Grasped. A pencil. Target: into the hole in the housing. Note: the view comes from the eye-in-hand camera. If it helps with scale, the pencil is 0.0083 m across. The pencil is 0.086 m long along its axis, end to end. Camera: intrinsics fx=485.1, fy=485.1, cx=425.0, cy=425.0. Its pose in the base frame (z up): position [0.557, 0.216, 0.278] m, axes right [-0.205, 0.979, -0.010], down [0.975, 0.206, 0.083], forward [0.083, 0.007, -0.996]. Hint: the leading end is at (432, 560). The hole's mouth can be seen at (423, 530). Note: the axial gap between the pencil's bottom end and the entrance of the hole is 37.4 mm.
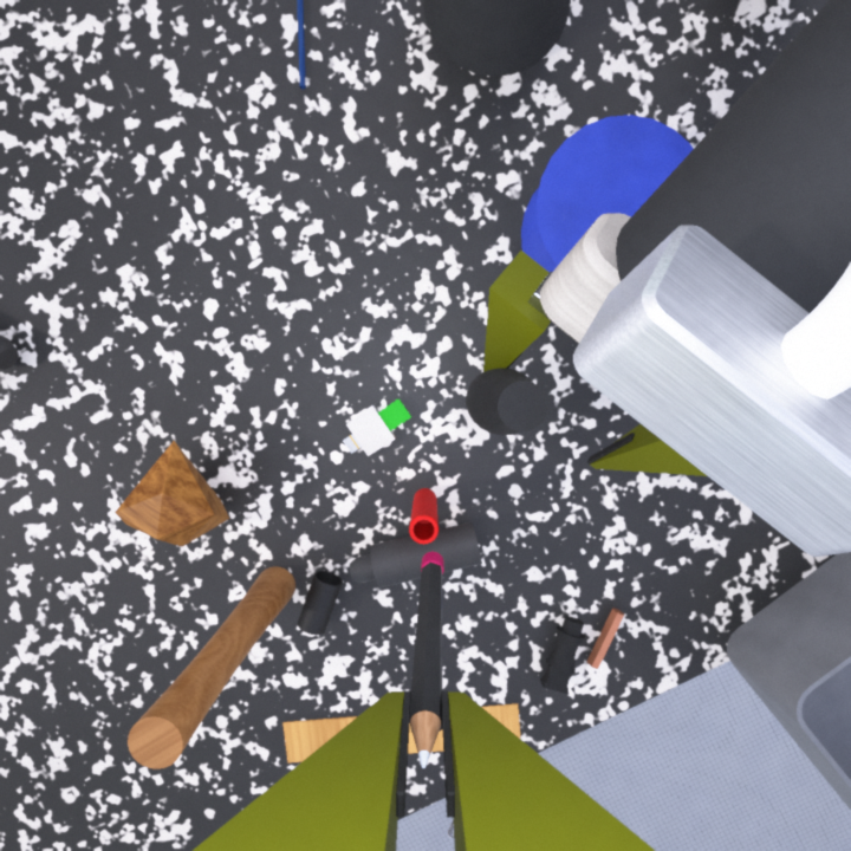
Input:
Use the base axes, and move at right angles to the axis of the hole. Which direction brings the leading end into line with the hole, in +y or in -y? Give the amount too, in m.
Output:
-y, 0.0039 m
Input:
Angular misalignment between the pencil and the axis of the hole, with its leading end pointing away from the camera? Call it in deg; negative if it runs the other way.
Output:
-9
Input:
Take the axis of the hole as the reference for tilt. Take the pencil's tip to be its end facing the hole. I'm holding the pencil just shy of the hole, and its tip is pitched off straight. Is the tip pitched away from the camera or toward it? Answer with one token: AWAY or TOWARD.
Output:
TOWARD
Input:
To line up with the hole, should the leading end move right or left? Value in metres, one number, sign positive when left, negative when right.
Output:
+0.0039
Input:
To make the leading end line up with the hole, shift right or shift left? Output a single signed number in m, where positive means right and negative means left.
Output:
-0.0039
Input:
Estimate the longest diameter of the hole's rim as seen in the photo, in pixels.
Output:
21 px
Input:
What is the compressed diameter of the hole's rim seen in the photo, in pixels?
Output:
21 px
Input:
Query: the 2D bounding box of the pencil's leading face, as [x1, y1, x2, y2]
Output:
[424, 552, 441, 567]
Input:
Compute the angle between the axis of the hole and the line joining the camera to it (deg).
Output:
17°
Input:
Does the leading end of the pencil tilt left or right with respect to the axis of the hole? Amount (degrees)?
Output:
Right, 1°
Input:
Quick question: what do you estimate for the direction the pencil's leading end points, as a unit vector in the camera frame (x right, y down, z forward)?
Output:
[0.04, -0.24, 0.97]
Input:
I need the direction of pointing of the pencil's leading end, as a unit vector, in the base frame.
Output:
[-0.16, -0.01, -0.99]
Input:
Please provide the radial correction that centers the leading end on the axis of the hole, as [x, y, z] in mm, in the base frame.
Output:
[0.4, -3.9, 0.0]
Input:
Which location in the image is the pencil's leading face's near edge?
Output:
(432, 552)
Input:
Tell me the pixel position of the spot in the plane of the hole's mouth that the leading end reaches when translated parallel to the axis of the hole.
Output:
(432, 530)
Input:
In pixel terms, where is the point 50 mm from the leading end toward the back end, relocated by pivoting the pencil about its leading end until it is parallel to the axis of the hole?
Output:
(433, 624)
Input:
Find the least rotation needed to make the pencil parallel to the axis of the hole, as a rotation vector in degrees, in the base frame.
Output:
[0, -9, 0]
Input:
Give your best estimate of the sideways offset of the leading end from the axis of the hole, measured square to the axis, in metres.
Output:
0.0040 m
